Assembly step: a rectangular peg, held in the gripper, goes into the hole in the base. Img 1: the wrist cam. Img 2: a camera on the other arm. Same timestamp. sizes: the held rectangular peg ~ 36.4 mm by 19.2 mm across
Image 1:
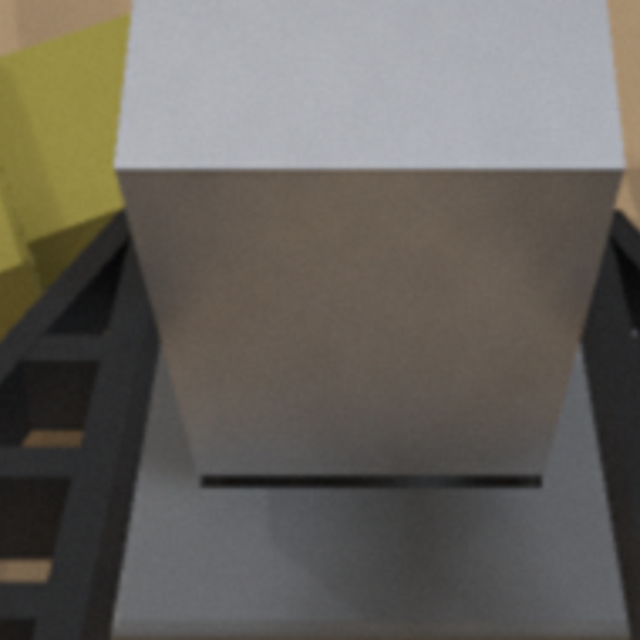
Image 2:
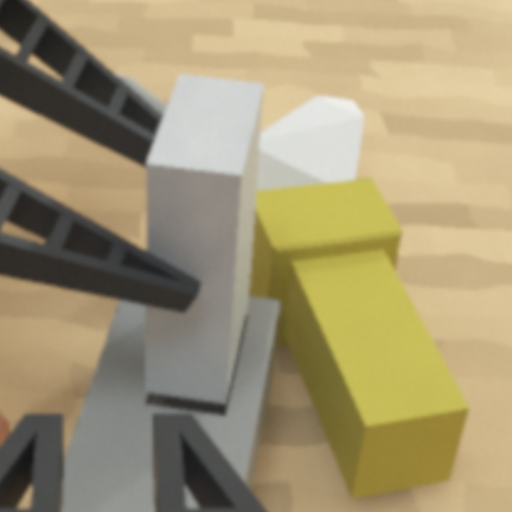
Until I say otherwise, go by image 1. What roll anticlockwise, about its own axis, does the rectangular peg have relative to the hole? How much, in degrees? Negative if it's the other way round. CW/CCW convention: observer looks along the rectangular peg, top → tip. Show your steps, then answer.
Across its tip, its midline runs from [203, 386] to [538, 386]
Matched to the hole, that would run from [203, 386] to [538, 386]
So it's rolled about 0°
So: 0
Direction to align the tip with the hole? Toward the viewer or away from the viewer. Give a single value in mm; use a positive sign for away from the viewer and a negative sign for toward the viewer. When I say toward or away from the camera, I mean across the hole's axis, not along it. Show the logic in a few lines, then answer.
Image 1: tip at [371, 386], hole at [371, 399]
Image 2: tip at [198, 345], hole at [198, 357]
Let g be the gap along the axis, d the offset away from image 1's camera, and s the offset to the right in image 1
s ≈ 0.0 mm
In image 1 it looks 1.4 mm out along the axis: 0.36 g + 0.93 d = 1.4
In image 2 it looks 2.9 mm out along the axis: 0.72 g - 0.1 d - 0.68 s = 2.9
Solving: g = 4.0 mm, d = -0.1 mm
So: 0.1
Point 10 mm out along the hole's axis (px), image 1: [371, 364]
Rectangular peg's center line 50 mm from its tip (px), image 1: [370, 154]
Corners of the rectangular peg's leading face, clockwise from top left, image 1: [209, 304], [533, 303], [544, 474], [197, 474]
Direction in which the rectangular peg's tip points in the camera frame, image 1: [0.00, 0.60, 0.80]
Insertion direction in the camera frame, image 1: [0.00, 0.60, 0.80]
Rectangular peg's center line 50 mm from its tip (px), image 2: [206, 178]
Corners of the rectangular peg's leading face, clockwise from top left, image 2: [174, 293], [248, 303], [225, 403], [145, 391]
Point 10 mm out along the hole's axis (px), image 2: [199, 327]
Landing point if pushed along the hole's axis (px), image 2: [198, 357]
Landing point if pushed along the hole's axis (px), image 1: [371, 400]
